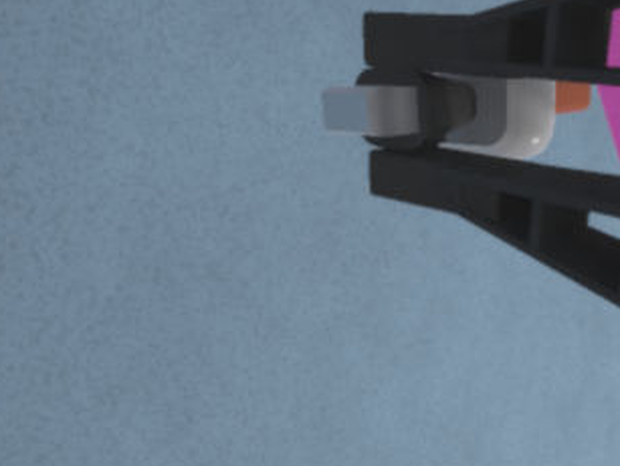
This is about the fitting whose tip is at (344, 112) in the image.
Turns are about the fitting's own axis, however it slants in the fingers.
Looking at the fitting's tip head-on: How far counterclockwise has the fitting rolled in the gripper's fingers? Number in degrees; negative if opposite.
+4

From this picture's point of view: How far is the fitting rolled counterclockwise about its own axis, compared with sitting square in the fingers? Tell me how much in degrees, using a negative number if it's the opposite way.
+4
